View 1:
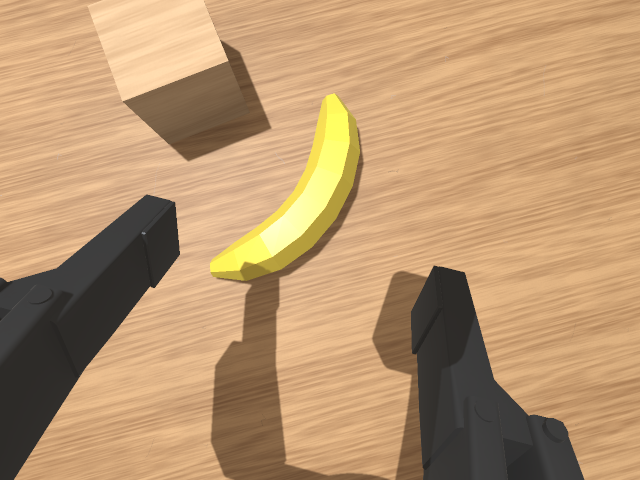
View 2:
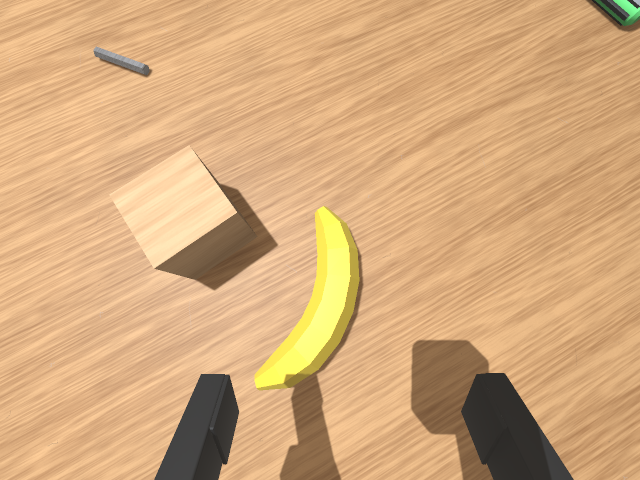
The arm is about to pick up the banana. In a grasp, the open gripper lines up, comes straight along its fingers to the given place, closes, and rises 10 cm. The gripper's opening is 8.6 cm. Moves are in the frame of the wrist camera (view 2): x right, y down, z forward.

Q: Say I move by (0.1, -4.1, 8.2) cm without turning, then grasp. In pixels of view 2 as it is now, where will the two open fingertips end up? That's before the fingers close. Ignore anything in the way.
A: (273, 265) and (406, 264)

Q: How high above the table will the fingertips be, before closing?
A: 1.4 cm

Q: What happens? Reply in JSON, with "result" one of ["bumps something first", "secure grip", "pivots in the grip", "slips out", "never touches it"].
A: {"result": "secure grip"}

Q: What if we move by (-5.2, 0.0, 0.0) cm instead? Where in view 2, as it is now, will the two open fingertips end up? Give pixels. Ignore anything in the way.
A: (95, 393) and (327, 393)
